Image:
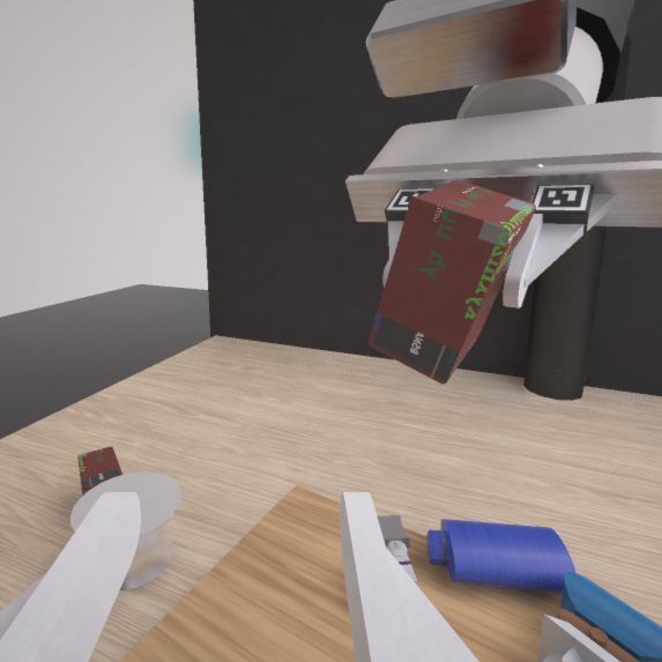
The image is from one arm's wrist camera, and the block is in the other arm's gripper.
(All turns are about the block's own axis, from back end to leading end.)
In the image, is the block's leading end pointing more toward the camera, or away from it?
toward

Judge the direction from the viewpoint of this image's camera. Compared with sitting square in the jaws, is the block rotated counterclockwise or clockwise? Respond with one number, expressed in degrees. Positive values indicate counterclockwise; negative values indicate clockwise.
-18

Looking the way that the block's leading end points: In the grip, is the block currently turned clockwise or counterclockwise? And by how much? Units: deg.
counterclockwise, 18°
